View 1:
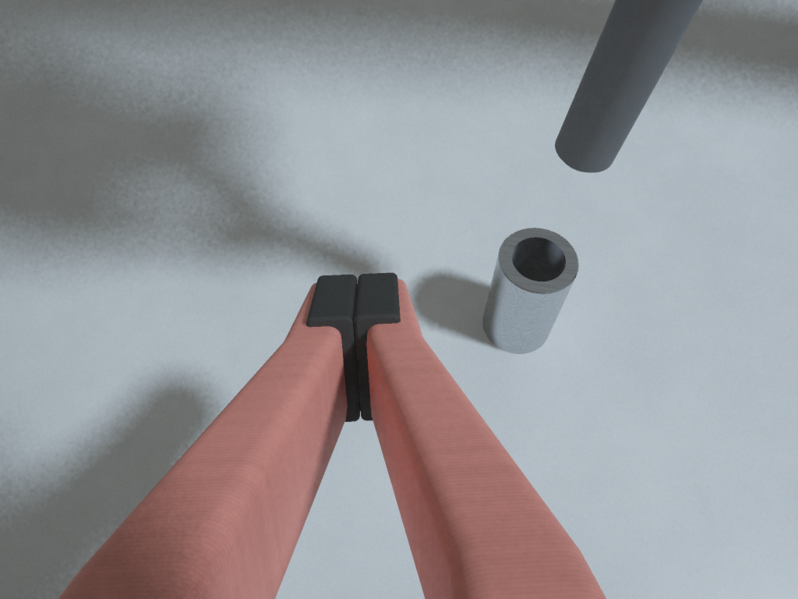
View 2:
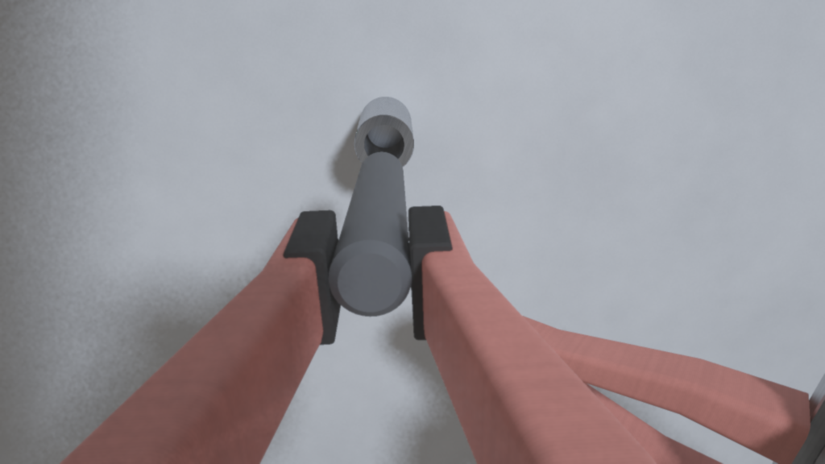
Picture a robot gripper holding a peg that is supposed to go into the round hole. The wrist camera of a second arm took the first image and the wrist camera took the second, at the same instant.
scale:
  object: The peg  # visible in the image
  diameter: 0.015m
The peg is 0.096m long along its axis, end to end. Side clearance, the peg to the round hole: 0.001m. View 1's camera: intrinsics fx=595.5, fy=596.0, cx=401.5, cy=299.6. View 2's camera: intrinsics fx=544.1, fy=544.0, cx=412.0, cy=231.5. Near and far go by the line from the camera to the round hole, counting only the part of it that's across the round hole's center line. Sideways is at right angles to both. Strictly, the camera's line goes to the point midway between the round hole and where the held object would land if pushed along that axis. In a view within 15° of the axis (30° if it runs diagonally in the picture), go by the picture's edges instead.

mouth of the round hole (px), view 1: (538, 258)
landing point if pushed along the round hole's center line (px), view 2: (384, 140)
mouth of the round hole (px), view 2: (384, 144)
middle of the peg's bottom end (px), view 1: (581, 155)
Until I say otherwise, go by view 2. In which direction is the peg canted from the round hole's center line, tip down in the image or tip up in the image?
down
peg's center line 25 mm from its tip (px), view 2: (380, 189)
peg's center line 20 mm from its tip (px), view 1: (613, 90)
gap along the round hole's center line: 45 mm
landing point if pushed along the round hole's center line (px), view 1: (544, 257)
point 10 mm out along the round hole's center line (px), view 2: (383, 151)
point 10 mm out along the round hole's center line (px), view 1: (545, 240)
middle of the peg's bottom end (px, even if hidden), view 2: (381, 172)
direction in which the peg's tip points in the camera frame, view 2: [-0.03, -0.31, 0.95]
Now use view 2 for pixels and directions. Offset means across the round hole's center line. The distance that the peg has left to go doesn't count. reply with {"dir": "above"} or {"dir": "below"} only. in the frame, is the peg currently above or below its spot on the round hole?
{"dir": "above"}
